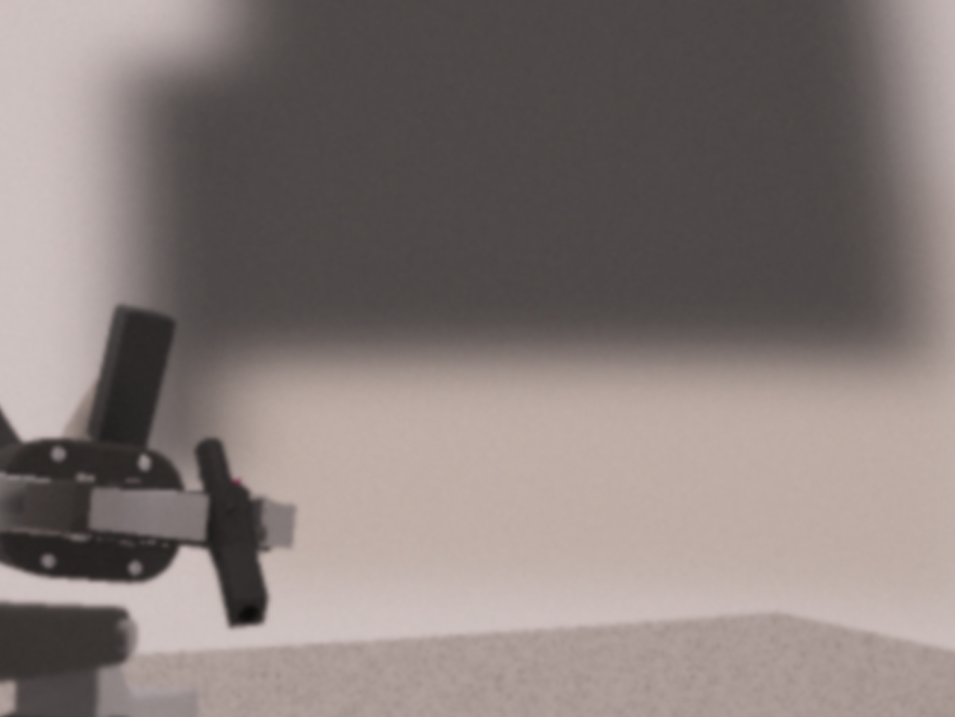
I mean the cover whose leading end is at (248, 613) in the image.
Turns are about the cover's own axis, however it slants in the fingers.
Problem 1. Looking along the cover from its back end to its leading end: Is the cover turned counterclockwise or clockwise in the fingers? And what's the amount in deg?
Clockwise, 18°
